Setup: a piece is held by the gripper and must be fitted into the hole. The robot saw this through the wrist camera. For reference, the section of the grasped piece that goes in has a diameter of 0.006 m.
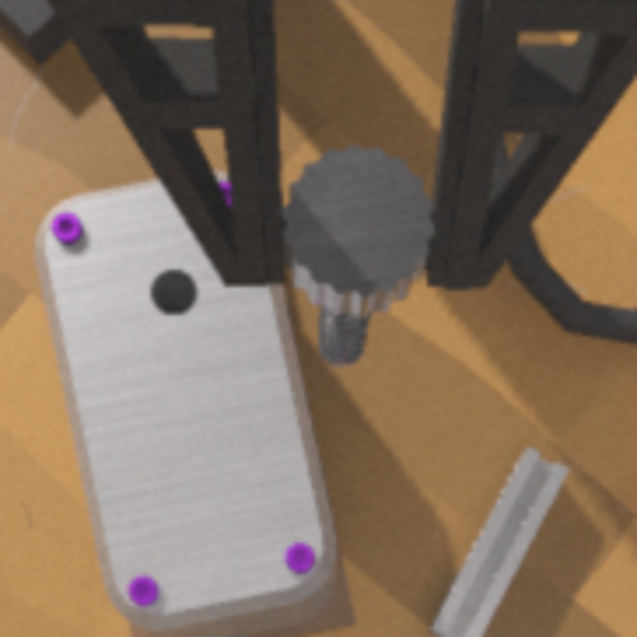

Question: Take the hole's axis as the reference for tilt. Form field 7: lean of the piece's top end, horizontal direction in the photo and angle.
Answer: Right, 2°

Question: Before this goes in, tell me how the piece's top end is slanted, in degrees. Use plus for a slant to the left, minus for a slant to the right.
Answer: -2°

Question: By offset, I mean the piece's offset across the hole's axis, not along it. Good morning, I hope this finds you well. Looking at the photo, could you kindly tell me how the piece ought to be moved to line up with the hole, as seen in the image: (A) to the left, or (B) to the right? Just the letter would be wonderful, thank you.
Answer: A

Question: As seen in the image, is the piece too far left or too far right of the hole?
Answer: Too far right

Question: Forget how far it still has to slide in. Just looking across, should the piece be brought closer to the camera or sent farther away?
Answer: farther away
